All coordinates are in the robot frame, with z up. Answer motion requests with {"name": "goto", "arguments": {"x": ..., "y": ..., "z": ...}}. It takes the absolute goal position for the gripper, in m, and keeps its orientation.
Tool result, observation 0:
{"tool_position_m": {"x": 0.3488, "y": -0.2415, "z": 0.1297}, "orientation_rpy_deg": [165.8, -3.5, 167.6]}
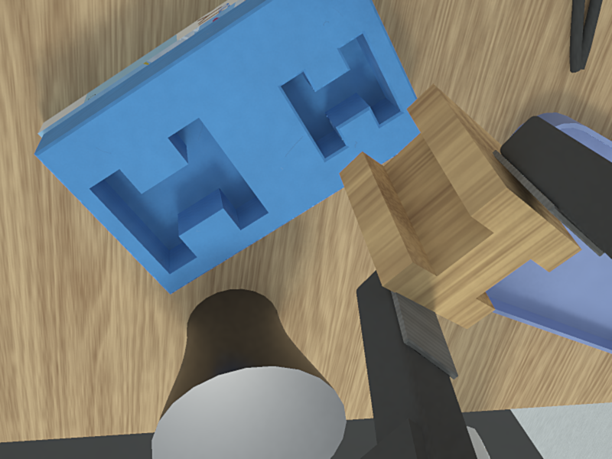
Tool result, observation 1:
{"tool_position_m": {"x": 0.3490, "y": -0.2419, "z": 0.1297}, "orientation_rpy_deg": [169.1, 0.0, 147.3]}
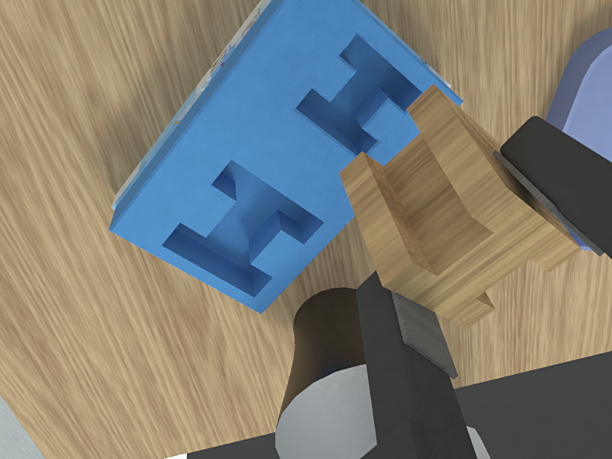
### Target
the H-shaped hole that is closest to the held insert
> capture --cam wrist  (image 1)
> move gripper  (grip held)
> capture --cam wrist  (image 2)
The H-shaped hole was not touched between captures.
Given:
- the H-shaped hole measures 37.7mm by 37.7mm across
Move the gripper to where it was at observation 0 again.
{"name": "goto", "arguments": {"x": 0.3488, "y": -0.2415, "z": 0.1297}}
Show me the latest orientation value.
[169.1, 0.0, 147.3]
